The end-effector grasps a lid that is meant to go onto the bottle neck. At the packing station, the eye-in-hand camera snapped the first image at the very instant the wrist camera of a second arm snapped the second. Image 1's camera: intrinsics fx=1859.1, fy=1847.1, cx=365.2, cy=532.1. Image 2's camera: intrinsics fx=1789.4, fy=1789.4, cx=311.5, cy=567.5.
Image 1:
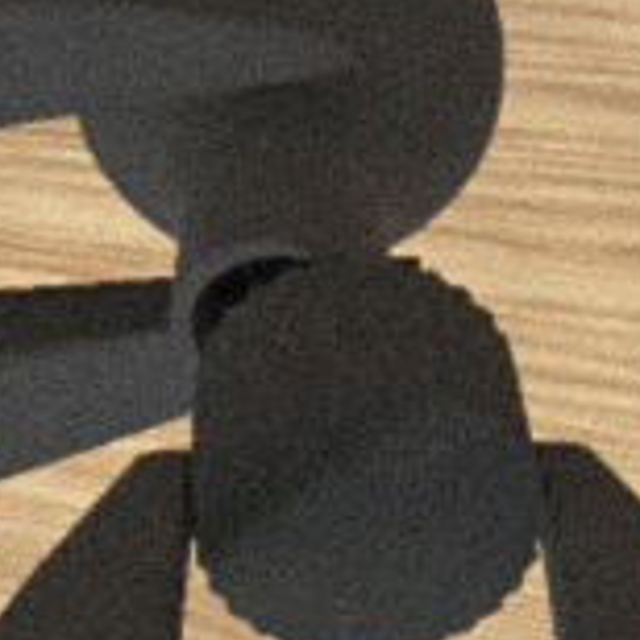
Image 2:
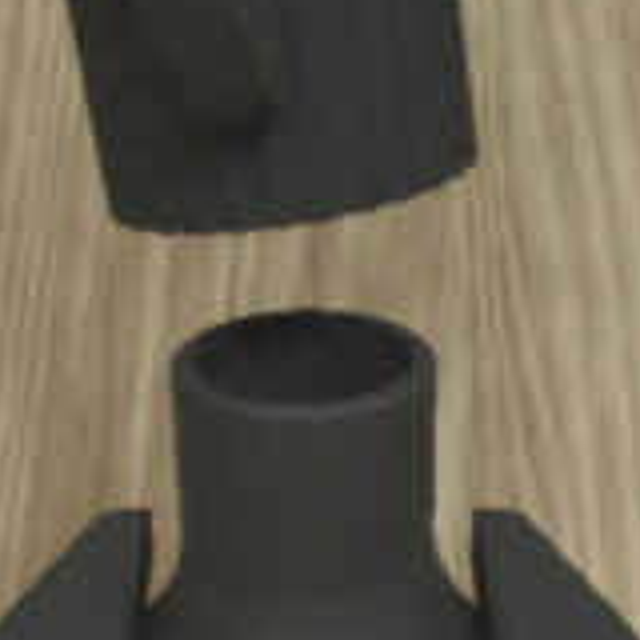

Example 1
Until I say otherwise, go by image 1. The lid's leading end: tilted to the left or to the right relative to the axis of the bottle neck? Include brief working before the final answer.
Leading end at [355, 396]
10 mm back along its center line: [363, 474]
If it were straight, that would be at [356, 488]
The difference has a component of 6.6 px to the right
At about 13.47 px/mm, that's 6.6 / 13.47 = 0.5 mm
Its rear end leans asin(0.5 / 10) = 3° that way, so its leading end points to the left
So: Left
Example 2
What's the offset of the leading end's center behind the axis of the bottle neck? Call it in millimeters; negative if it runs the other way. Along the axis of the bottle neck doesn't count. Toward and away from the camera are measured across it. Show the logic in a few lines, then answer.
Image 1: leading end at [355, 396], bottle neck at [281, 326]
Image 2: leading end at [292, 181], bottle neck at [303, 356]
Let g be the gap along the axis, d the offset away from image 1's camera, and s the offset to the right in image 1
s ≈ 5.9 mm
In image 1 it looks 5.3 mm out along the axis: 0.67 g + 0.75 d - 0.02 s = 5.3
In image 2 it looks 11.9 mm out along the axis: 0.92 g - 0.09 d + 0.38 s = 11.9
Solving: g = 10.3 mm, d = -2.0 mm
So: -2.0
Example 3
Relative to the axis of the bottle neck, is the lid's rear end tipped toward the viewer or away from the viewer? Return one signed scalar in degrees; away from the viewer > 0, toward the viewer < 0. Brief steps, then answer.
If it were straight, the lid would be seen about 44° from end-on
It's seen about 36° from end-on
Its rear end leans 44 - 36 = 8° toward the viewer, so its leading end points away from the viewer
So: -8
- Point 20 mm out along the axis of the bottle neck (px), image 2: [296, 60]
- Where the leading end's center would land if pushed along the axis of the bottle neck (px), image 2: [295, 322]
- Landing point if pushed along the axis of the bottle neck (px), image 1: [353, 309]
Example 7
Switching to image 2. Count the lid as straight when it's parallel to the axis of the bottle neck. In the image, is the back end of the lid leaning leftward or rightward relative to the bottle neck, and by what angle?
Leftward, 8°
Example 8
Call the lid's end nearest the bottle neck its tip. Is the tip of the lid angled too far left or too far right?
Too far right
